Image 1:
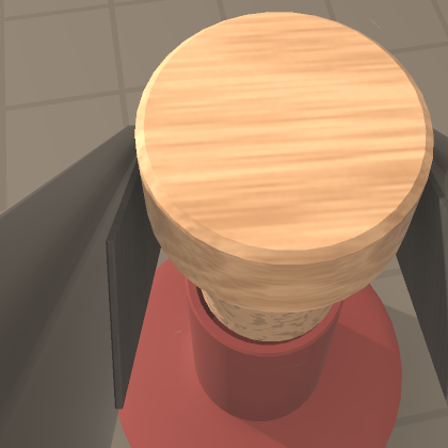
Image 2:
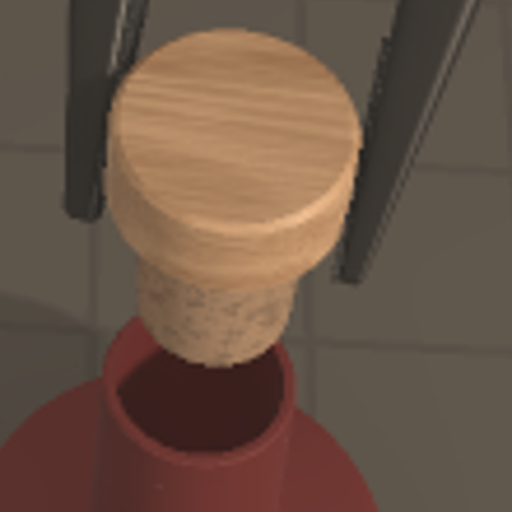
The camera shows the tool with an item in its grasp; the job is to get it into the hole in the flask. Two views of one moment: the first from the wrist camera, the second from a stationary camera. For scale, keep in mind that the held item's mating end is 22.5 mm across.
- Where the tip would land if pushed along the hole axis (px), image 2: (206, 349)

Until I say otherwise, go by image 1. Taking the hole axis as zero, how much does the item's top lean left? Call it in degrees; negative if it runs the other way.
0
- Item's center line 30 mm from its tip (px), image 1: (280, 166)

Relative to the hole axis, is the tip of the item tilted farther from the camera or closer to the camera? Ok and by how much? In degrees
0°
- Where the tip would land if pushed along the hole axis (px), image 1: (266, 302)
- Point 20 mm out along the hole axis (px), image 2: (209, 298)
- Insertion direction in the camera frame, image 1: [-0.03, 0.61, 0.79]
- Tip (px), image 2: (213, 298)
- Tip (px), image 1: (269, 270)

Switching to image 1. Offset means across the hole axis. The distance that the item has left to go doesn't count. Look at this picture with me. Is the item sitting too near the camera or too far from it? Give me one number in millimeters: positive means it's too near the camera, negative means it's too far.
+4.8 mm

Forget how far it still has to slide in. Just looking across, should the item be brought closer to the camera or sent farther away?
farther away
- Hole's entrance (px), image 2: (199, 379)
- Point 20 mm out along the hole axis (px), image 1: (271, 217)
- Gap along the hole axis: 12.6 mm
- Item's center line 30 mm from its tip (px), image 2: (229, 170)
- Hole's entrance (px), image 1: (266, 273)

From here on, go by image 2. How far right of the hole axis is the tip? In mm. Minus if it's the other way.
0.4
